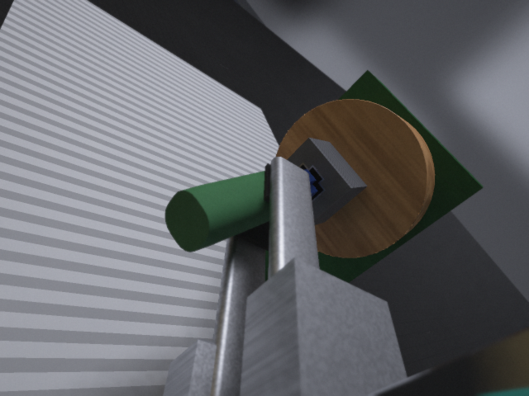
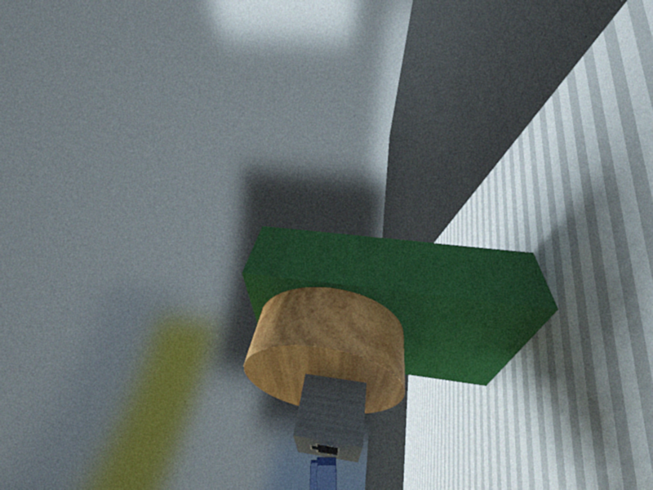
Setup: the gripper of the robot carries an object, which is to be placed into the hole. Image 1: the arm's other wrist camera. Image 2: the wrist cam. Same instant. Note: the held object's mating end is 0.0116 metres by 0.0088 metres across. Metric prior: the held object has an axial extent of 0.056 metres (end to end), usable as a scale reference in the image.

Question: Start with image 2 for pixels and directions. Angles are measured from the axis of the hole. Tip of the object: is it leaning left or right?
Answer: Left.

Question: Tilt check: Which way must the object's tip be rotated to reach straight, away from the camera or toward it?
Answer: The tip must be rotated 3° toward the camera.

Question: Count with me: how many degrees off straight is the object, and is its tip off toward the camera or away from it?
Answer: 3 degrees, away from the camera.
